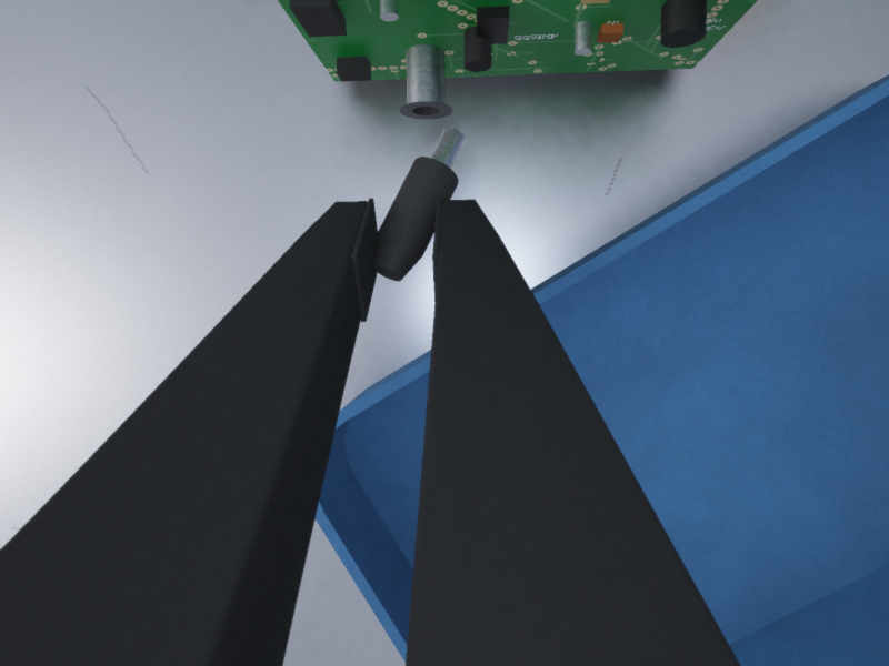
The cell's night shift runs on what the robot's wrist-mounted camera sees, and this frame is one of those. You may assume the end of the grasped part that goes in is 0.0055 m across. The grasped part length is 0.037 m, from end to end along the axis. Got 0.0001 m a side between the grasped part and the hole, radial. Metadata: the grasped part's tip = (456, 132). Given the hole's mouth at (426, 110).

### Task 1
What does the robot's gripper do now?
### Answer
Swing the grasped part's back end 25° to the right and 18° further from the camera, pivoting on its tip. Shift the grasped part 7 mm to the left and 5 mm nearer to the camera. Then push it straight in.
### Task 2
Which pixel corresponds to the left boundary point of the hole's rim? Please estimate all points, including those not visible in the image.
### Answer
(412, 110)
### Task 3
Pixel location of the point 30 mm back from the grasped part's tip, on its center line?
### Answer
(399, 246)
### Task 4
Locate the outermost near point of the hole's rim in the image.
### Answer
(425, 106)
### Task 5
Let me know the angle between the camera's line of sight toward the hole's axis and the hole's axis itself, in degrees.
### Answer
72°
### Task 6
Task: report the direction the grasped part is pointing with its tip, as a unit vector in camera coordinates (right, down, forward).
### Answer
[0.41, -0.89, 0.21]
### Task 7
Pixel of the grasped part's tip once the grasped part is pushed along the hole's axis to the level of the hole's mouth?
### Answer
(456, 117)
